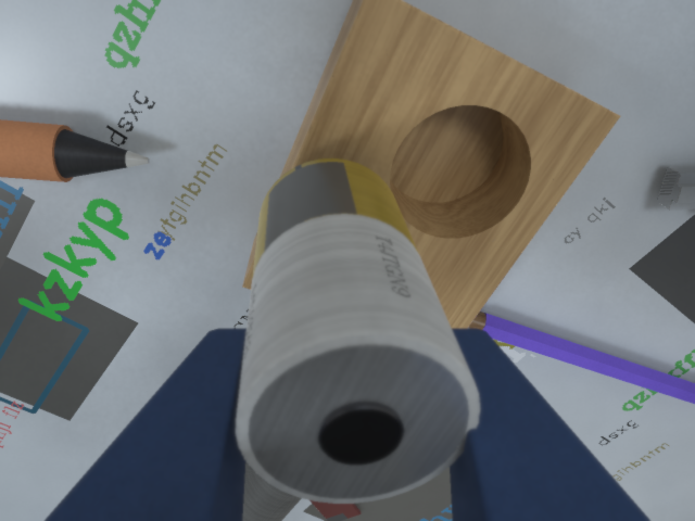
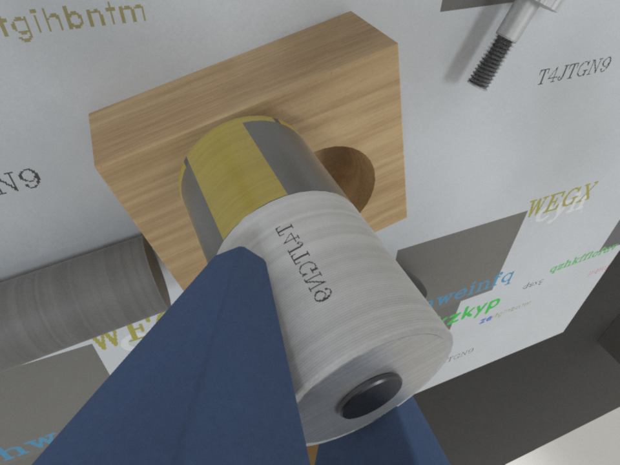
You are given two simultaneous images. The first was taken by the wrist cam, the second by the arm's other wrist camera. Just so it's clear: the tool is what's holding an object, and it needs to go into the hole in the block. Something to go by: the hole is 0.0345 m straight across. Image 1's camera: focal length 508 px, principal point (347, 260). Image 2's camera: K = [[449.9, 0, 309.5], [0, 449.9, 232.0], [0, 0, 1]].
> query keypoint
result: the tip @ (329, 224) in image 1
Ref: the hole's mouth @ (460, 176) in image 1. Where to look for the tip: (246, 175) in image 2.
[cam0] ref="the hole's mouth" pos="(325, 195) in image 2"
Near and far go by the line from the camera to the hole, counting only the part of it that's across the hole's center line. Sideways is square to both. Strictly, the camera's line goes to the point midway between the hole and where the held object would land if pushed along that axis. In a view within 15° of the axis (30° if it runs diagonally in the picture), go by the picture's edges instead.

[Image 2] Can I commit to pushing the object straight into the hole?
Not yet. Swing the object's tail end 3 degrees toward the viewer, pivoting on its tip. Shift the object 15 mm to the right and 29 mm away from the viewer. Then guide it straight in.

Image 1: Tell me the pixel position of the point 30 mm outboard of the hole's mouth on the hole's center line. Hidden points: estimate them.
(495, 234)

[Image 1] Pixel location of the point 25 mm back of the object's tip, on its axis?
(338, 282)

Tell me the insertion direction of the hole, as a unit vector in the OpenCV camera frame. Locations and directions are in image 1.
[-0.04, -0.52, 0.86]

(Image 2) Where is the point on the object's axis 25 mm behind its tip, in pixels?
(284, 243)

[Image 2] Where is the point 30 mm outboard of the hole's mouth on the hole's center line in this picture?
(371, 261)

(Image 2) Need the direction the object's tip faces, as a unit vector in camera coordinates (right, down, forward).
[-0.42, -0.66, 0.62]

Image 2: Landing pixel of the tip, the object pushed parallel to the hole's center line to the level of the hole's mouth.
(236, 157)

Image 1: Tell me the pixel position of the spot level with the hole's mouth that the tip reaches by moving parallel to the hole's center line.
(329, 209)

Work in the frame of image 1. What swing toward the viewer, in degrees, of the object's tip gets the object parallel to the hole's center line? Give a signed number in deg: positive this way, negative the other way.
-1

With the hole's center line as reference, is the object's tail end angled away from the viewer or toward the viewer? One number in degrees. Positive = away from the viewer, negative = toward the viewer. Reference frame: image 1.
+1

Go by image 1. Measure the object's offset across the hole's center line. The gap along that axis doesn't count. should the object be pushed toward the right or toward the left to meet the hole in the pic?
toward the right

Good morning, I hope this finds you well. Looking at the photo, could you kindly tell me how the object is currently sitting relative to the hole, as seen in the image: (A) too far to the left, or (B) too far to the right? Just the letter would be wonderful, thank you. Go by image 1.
A
